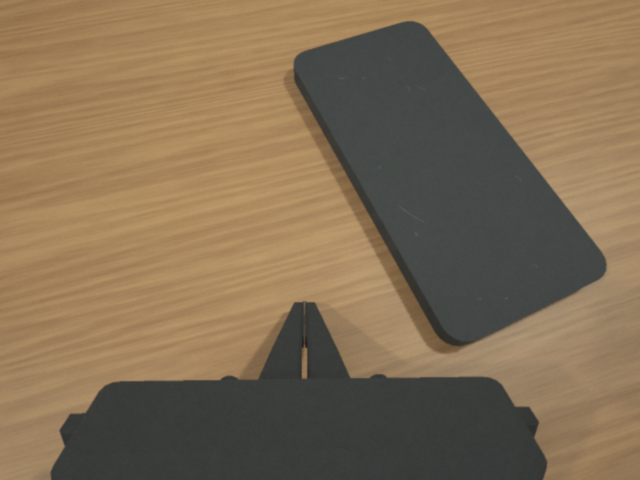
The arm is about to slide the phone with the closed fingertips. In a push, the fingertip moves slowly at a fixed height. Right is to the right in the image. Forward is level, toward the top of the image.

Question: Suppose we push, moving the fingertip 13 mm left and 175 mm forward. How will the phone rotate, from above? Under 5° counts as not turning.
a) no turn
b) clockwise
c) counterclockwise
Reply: a
